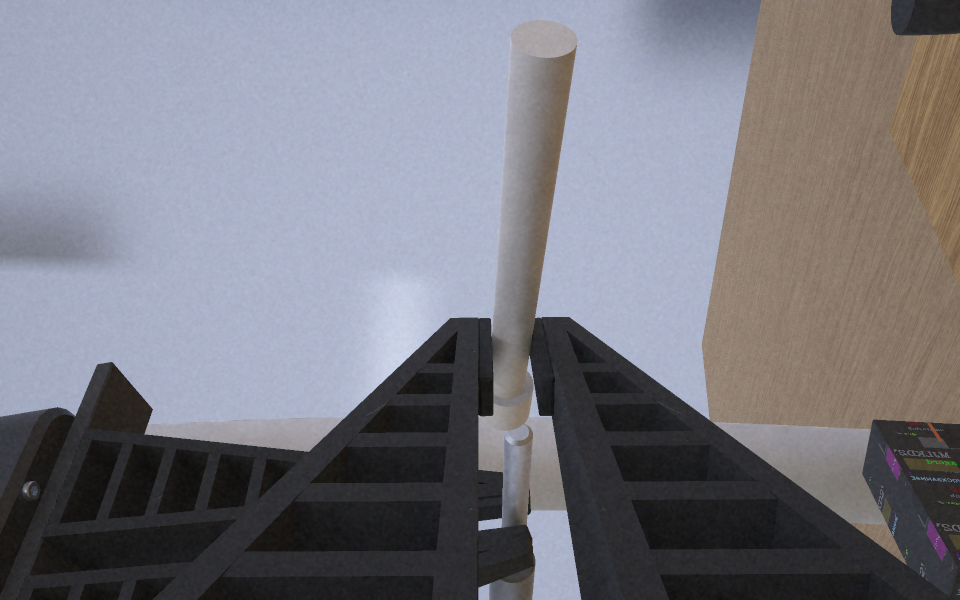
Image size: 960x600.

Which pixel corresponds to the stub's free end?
(518, 431)
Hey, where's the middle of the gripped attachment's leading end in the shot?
(504, 409)
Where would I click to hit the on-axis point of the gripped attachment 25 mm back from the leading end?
(512, 328)
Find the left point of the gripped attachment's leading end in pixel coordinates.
(478, 407)
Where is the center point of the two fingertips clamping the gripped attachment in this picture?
(509, 333)
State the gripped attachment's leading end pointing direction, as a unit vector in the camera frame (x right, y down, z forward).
[-0.04, 0.64, 0.76]
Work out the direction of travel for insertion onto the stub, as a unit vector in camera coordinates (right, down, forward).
[0.00, 0.70, 0.71]
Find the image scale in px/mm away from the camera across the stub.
4.1
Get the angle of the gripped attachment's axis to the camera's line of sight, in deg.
33 degrees
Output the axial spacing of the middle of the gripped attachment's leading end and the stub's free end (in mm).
11 mm
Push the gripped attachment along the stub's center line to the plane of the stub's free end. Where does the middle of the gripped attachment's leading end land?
(503, 442)
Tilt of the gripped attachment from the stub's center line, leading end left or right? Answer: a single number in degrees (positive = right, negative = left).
-3
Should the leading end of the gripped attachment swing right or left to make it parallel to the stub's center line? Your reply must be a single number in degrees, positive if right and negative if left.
+3
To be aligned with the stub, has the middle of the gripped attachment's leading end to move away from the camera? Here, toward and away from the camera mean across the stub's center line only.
Yes
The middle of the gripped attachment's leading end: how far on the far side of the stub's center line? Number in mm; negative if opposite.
-3
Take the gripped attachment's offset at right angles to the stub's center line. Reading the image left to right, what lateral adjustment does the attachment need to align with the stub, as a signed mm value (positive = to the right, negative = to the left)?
+3 mm
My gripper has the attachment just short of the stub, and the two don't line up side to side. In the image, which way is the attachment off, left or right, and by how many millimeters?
Left, 3 mm
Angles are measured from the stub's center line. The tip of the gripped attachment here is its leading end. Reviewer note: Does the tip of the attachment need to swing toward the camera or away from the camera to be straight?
The tip needs to swing 5° toward the camera.
